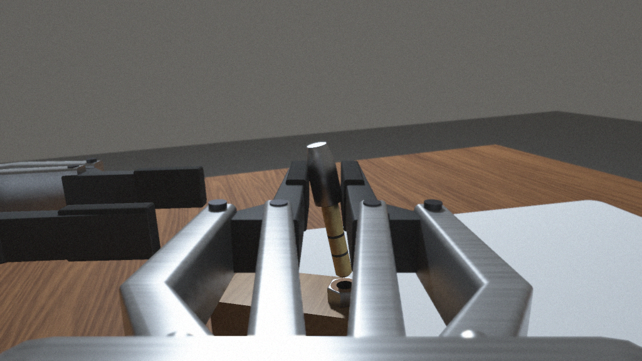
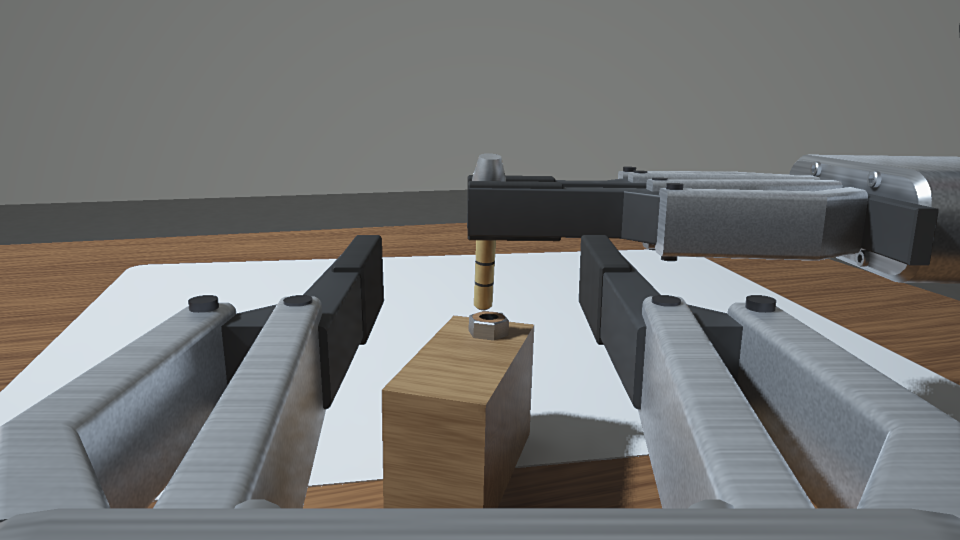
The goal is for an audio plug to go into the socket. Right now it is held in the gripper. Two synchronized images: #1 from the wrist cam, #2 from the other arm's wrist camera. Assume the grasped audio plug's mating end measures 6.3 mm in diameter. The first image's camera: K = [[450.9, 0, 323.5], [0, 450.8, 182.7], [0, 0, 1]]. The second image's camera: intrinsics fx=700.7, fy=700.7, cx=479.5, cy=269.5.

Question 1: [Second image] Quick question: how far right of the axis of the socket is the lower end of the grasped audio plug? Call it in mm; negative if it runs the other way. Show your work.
Tip at (482, 307), socket at (488, 316)
Gap along the axis ≈ 3.4 mm
Pushed straight in, it lands at (482, 316)
Its miss has a component of 6.2 px left
Scale that way ≈ 3.0 px/mm
Offset = 6.2 / 3.0 = 2.1 mm
Final answer: -2.1
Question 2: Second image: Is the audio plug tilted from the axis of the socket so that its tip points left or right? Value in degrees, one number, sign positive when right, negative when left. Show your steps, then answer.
Tip at (482, 307)
50 mm back along its center line: (490, 160)
If it were straight, that would be at (486, 155)
The difference has a component of 3.8 px right
At about 3.26 px/mm, that's 3.8 / 3.26 = 1.2 mm
Its rear end leans asin(1.2 / 50) = 1° that way, so its tip points left
Final answer: -1
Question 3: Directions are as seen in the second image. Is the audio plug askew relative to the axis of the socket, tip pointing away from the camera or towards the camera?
away
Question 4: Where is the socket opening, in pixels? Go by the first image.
(344, 285)
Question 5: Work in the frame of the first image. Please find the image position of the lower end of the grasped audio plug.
(344, 274)
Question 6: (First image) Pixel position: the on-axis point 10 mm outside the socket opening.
(344, 260)
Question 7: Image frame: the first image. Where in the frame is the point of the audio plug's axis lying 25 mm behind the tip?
(331, 214)
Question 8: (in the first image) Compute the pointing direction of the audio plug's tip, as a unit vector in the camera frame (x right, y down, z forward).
[0.20, 0.94, 0.28]
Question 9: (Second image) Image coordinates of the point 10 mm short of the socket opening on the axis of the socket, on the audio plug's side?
(489, 288)
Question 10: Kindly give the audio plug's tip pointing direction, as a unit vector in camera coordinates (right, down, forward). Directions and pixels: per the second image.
[-0.04, 0.91, 0.42]
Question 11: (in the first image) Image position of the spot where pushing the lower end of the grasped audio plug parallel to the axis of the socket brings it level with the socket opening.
(344, 282)
